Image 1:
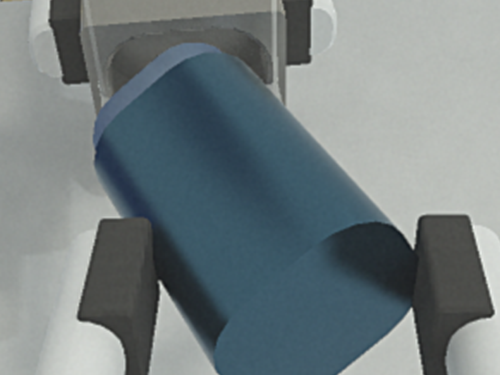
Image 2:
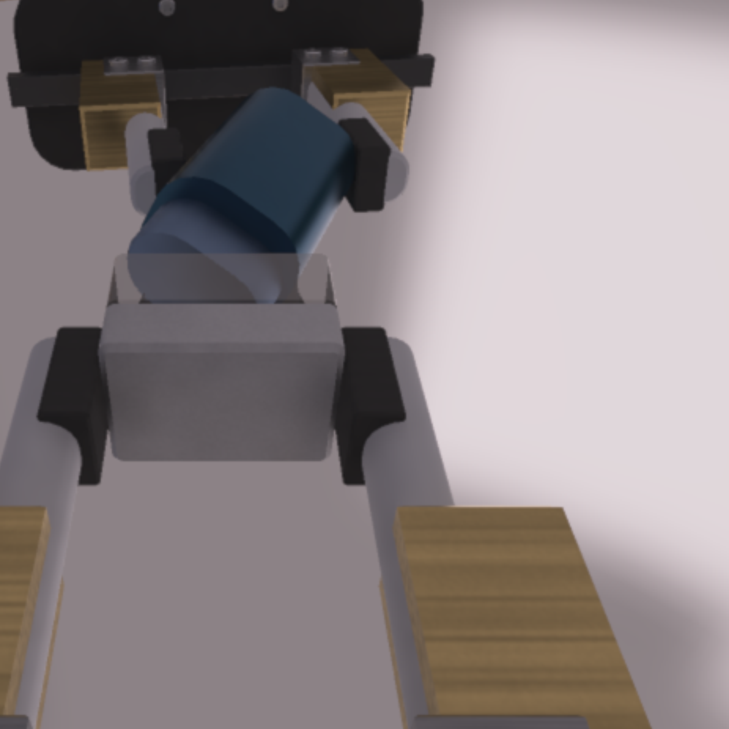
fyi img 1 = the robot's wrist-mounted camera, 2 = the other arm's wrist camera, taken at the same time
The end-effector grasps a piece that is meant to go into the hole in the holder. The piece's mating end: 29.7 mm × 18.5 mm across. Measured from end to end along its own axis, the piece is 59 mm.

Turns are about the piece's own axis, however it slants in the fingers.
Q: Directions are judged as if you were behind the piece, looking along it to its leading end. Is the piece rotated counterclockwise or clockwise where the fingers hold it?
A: counterclockwise

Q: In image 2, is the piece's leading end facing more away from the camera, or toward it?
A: toward

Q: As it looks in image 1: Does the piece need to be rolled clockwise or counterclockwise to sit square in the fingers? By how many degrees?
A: clockwise, 28 degrees

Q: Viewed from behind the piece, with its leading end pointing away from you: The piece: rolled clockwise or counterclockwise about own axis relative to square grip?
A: counterclockwise
